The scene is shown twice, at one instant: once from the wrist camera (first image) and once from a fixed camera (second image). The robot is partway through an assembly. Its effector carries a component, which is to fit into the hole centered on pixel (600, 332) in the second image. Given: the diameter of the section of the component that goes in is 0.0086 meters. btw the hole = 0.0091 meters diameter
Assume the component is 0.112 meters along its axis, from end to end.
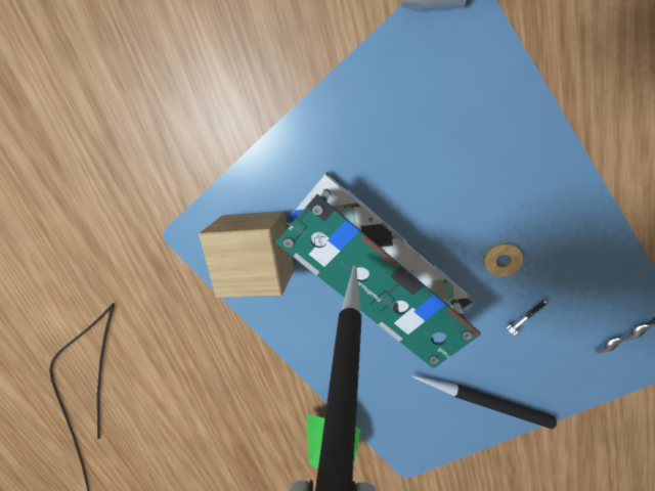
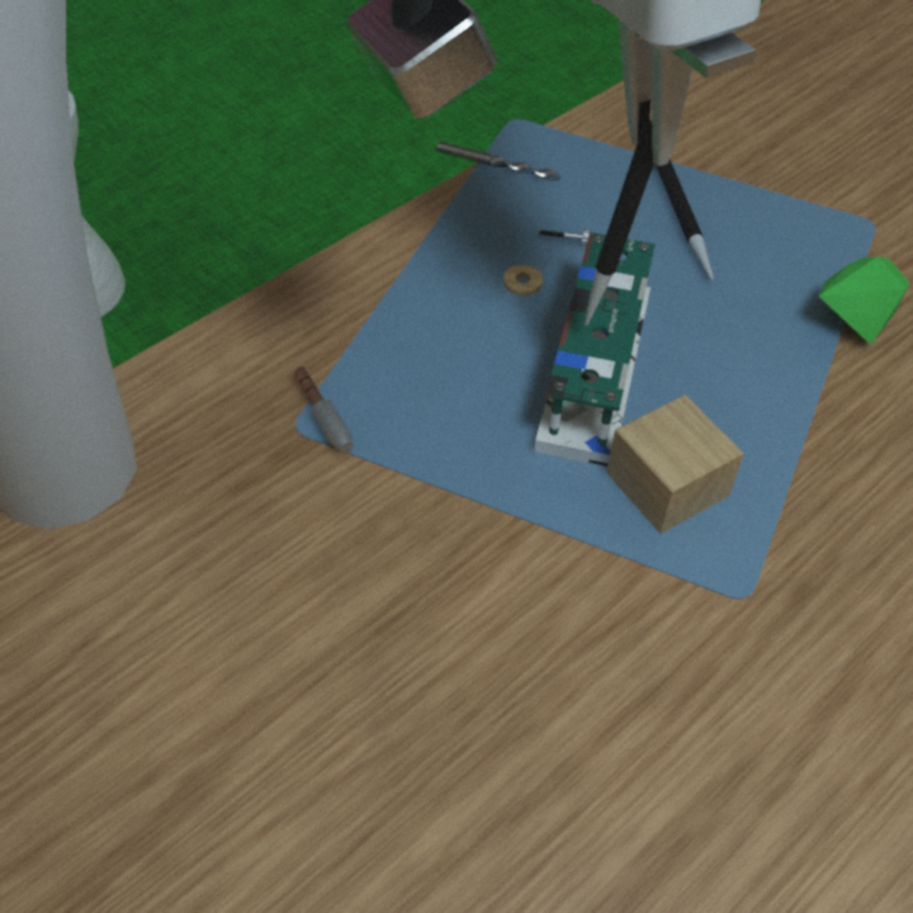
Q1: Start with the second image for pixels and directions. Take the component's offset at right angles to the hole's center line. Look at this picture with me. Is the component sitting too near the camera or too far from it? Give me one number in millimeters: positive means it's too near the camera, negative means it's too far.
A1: +9.3 mm
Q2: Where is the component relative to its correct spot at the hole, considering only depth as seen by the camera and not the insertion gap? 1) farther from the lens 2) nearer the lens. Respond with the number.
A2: 2
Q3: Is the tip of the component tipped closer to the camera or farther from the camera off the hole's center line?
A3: closer
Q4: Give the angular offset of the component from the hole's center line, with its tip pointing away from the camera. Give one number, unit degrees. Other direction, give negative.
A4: -7
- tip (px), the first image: (354, 266)
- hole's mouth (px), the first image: (361, 274)
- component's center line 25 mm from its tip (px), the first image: (351, 300)
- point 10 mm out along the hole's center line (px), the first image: (360, 283)
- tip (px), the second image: (586, 324)
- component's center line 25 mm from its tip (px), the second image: (599, 285)
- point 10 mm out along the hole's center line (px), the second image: (602, 318)
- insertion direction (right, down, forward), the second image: [-0.02, 0.62, 0.78]
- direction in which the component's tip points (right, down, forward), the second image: [-0.19, 0.68, 0.71]
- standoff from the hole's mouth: 13.8 mm
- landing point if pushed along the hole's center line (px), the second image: (583, 343)
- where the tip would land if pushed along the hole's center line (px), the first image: (356, 255)
